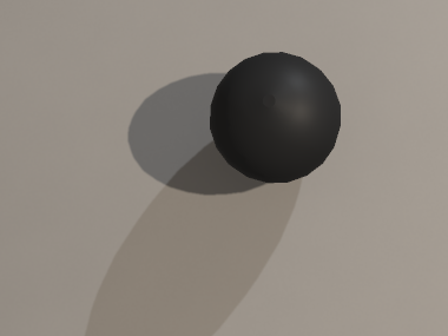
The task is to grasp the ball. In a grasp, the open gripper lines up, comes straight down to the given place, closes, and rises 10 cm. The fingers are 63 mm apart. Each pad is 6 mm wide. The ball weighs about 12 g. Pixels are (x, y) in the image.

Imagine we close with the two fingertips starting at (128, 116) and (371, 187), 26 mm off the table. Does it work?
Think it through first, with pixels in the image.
Way in: clear.
The fingers overlap it by 5 mm from their tips.
They meet a corner or a slope.
That's too steep for friction to hold.
Answer: No
